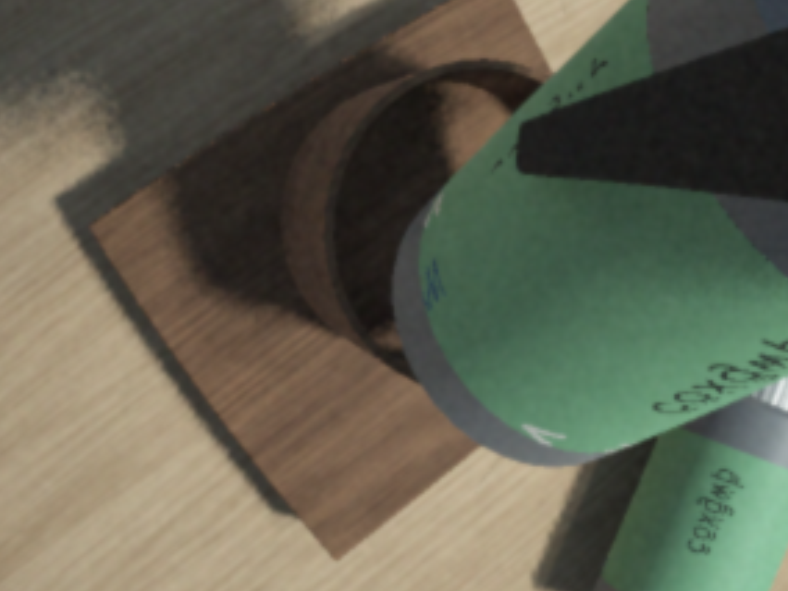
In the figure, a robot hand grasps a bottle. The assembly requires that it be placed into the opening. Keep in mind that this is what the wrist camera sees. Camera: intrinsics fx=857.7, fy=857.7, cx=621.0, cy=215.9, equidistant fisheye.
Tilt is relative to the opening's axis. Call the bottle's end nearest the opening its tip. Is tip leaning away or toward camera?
toward
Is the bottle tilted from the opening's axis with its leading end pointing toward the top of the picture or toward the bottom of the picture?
Down
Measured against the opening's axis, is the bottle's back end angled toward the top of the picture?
Yes
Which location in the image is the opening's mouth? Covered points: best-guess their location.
(490, 228)
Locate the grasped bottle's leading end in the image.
(527, 321)
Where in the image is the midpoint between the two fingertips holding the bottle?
(744, 175)
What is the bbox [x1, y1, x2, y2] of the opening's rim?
[334, 69, 624, 386]
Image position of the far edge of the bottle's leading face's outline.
(635, 343)
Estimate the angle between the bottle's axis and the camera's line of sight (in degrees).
39
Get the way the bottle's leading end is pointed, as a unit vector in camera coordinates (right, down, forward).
[-0.60, 0.45, 0.66]
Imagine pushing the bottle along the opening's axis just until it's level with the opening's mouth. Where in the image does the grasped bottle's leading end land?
(474, 304)
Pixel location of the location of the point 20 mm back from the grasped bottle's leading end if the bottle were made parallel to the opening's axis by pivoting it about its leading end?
(598, 344)
